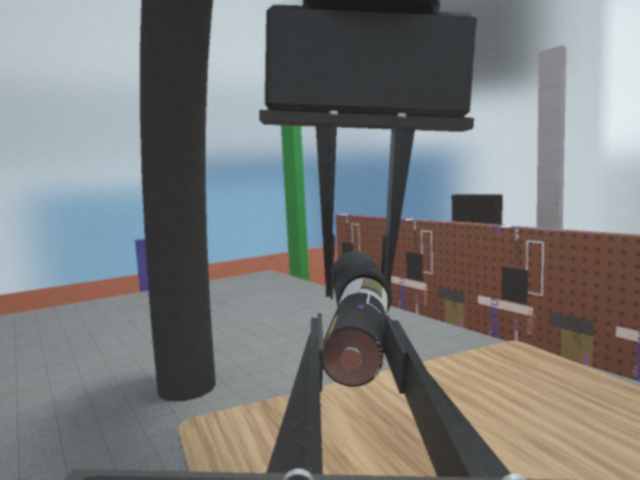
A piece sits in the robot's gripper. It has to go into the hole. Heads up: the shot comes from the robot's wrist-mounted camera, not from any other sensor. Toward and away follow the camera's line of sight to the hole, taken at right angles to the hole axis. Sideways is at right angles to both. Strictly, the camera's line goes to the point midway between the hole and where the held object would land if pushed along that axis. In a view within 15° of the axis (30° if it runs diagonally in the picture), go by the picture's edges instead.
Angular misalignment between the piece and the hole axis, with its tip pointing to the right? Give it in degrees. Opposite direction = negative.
+9.1
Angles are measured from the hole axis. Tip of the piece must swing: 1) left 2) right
1
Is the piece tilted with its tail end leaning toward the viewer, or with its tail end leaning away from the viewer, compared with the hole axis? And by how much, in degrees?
Toward, 4.2°
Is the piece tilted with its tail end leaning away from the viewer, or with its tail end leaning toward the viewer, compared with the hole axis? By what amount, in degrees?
Toward, 4.2°
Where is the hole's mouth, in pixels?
(364, 298)
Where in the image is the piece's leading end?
(364, 299)
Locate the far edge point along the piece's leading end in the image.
(372, 320)
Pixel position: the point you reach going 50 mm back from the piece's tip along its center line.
(356, 336)
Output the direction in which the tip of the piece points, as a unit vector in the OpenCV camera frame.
[0.16, -0.15, 0.98]
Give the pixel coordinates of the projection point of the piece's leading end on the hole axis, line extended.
(364, 299)
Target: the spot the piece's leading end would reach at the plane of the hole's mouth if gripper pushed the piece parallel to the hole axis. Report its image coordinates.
(364, 298)
